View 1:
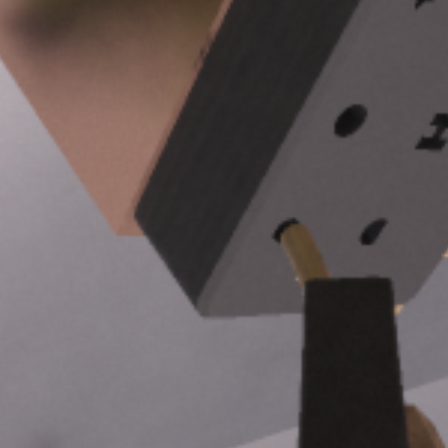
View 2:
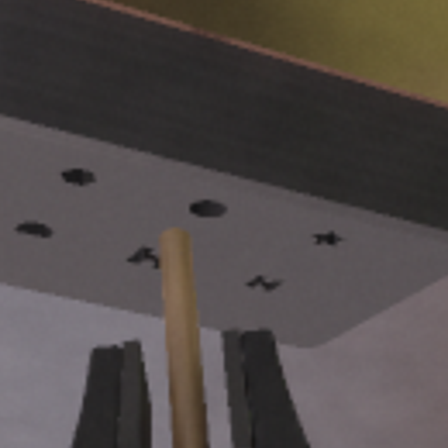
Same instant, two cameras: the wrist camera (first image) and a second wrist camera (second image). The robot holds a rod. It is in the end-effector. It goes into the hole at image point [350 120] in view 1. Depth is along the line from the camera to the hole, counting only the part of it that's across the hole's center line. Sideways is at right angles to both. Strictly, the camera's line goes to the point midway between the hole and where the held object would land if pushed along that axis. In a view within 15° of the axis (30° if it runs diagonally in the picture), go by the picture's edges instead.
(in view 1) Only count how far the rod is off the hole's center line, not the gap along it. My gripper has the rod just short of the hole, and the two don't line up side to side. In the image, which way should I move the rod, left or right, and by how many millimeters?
Right, 18.5 mm
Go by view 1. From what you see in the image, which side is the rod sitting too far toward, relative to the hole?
The left
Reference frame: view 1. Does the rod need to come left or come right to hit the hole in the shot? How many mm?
Right, 18.5 mm
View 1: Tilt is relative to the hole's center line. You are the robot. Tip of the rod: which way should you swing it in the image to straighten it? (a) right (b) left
b
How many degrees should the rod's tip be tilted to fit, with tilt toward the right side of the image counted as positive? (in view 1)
-9°
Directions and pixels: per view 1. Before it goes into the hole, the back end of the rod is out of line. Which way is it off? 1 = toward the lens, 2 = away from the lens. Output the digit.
1
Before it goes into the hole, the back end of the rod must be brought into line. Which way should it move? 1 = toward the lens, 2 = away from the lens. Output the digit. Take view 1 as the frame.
2
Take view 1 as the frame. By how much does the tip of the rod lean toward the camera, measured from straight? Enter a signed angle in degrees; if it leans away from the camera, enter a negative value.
-14°
